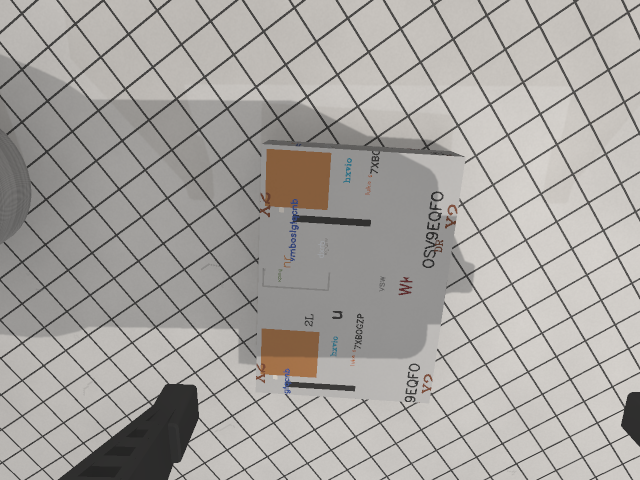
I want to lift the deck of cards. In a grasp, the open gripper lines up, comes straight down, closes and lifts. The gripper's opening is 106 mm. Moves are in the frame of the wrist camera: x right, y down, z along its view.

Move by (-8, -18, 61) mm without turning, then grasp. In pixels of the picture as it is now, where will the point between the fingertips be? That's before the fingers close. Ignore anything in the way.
(356, 301)

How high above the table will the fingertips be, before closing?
5 mm

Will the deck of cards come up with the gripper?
Yes.
